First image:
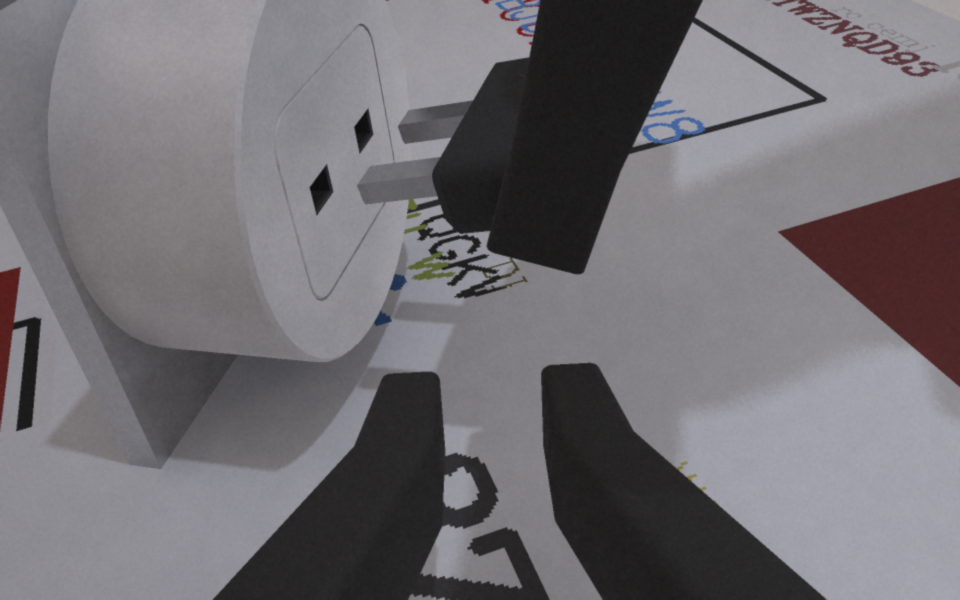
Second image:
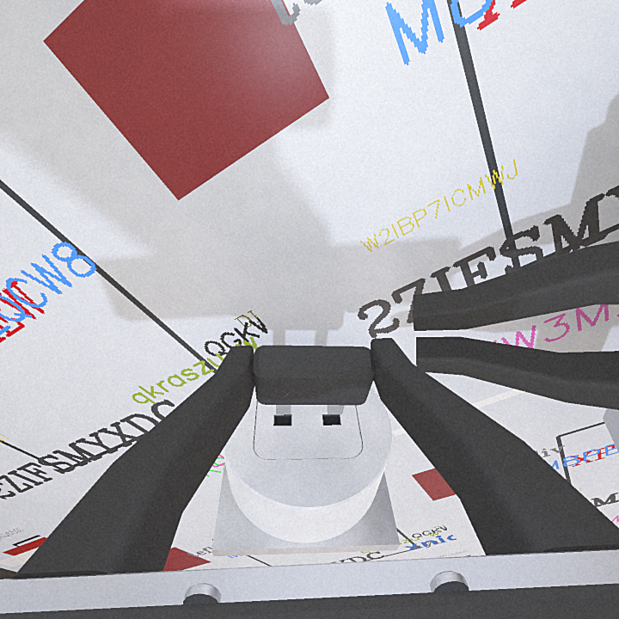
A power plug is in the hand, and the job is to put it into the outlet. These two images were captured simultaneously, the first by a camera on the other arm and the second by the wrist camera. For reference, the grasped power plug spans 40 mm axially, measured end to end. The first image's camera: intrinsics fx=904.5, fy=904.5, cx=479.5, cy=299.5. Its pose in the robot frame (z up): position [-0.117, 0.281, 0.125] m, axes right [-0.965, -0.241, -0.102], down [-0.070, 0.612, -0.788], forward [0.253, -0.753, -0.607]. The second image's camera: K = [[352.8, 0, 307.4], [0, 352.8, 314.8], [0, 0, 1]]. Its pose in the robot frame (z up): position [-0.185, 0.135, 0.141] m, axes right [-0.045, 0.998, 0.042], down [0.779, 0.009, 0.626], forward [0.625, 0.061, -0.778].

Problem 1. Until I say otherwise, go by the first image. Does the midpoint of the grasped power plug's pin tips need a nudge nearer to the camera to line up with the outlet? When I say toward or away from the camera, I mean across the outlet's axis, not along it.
no
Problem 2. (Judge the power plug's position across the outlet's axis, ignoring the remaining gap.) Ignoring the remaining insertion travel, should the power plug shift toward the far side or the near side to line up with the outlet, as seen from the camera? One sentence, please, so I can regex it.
It should shift toward the far side.
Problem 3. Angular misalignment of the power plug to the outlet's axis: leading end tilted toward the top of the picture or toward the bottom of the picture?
down
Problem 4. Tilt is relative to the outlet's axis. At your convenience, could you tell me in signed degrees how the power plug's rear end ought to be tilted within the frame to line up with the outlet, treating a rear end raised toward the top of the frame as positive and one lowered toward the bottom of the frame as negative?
-8°
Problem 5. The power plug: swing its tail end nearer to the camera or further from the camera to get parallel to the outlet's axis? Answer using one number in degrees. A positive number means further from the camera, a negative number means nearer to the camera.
5
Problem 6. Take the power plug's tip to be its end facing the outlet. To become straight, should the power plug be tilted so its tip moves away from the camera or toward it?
It should be tilted so its tip moves toward the camera.
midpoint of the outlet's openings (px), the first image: (343, 158)
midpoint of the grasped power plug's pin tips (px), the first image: (385, 154)
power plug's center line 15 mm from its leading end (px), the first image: (462, 144)
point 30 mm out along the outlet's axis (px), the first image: (501, 163)
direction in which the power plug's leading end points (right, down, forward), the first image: [-0.93, 0.06, 0.35]
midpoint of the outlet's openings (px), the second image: (307, 419)
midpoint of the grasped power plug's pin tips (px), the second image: (309, 410)
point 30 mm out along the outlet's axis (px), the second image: (310, 375)
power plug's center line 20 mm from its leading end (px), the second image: (311, 387)
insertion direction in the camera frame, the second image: [-0.05, 0.78, 0.62]
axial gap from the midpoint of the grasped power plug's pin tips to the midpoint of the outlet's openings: 8.6 mm
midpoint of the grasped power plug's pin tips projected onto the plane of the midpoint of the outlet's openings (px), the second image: (308, 422)
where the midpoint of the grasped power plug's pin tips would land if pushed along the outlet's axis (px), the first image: (342, 153)
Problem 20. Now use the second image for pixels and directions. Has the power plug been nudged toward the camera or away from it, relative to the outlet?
Toward it
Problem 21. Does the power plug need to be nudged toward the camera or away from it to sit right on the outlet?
Away from it
